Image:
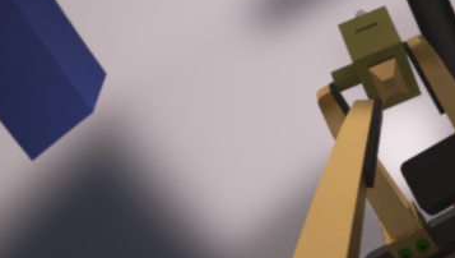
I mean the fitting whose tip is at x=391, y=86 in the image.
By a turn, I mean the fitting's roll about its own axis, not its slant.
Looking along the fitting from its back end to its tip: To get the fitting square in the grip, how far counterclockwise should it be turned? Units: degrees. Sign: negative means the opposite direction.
-8

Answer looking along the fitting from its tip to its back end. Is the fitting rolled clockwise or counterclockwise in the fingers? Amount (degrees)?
clockwise, 8 degrees

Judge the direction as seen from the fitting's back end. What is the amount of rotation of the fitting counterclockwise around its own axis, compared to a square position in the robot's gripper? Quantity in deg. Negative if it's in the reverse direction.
8
